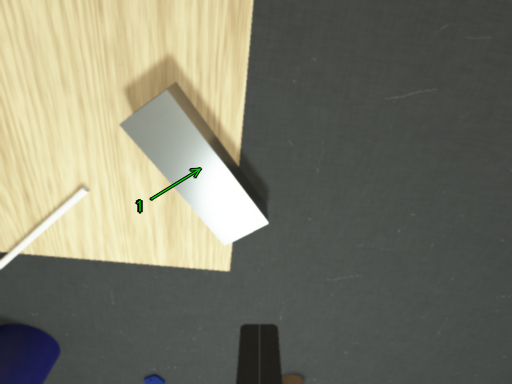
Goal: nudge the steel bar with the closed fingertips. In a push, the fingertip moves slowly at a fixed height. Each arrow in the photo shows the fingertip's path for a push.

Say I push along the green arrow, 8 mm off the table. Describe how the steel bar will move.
It slides along with almost no turn.
